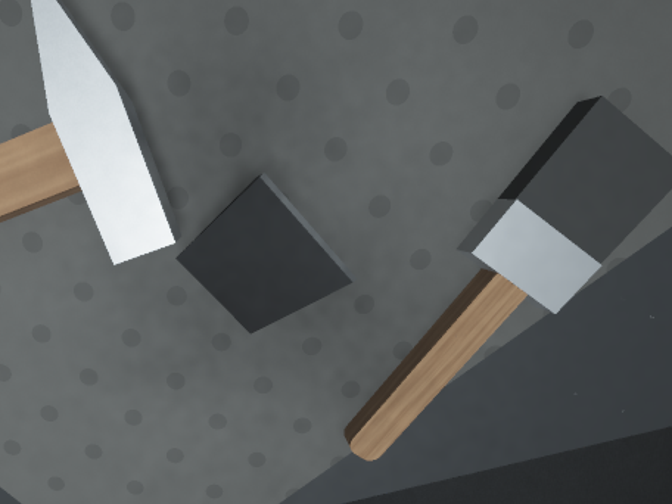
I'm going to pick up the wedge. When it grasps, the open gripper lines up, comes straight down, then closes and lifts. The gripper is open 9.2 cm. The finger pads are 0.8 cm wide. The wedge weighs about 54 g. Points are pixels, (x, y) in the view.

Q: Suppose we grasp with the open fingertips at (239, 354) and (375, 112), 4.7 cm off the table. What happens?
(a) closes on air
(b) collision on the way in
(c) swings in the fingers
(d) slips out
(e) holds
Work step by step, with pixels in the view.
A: Way in: clear.
Between the pads: nothing. They close 0.5 cm short of it.
Answer: a
